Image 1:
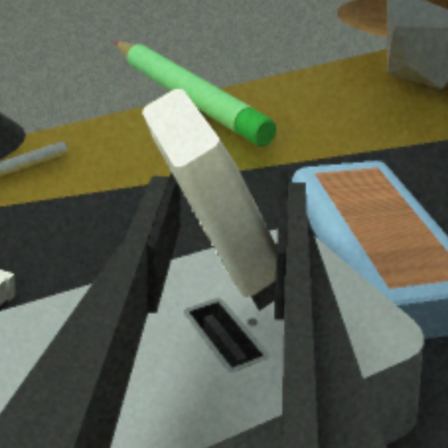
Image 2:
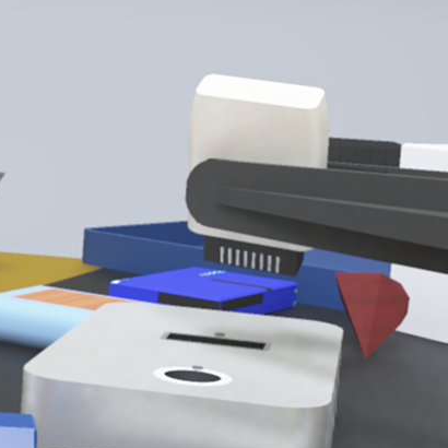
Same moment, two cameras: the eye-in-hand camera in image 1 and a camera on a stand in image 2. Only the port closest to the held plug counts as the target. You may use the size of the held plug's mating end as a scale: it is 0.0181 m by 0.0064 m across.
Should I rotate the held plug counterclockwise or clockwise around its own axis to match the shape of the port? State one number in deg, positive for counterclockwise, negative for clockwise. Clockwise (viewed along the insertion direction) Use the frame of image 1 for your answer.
8.4
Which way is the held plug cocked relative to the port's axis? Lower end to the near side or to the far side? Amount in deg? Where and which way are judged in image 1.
Far side, 13.9°
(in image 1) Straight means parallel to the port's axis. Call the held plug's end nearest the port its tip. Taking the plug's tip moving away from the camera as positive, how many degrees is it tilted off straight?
13.9°
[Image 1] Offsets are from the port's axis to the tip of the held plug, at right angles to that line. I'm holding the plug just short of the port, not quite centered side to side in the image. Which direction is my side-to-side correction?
Leftward.
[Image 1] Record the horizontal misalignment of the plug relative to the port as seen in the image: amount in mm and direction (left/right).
6 mm right
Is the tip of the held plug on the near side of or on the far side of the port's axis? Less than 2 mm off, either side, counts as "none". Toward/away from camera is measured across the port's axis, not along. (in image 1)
Near side
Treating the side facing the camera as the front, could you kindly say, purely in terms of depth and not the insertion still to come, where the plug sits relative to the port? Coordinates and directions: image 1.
In front of it
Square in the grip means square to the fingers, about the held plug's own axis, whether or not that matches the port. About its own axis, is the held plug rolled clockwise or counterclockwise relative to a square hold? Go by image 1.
Counterclockwise
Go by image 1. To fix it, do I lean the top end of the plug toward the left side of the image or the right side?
Right side
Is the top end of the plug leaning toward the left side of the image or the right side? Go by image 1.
Left side
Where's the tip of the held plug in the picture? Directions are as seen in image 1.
(255, 271)
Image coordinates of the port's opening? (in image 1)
(224, 332)
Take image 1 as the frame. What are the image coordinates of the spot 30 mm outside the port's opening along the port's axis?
(227, 193)
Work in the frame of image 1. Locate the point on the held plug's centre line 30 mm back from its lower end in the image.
(193, 153)
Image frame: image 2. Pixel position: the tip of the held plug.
(253, 260)
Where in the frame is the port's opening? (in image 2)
(215, 341)
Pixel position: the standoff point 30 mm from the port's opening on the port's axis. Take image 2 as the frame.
(227, 187)
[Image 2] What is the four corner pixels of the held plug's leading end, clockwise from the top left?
(213, 244), (303, 260), (295, 278), (203, 261)
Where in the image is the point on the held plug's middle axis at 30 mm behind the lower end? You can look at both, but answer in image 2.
(258, 123)
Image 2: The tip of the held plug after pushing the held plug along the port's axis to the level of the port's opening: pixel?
(247, 341)
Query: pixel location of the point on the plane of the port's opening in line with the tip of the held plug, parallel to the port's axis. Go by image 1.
(253, 344)
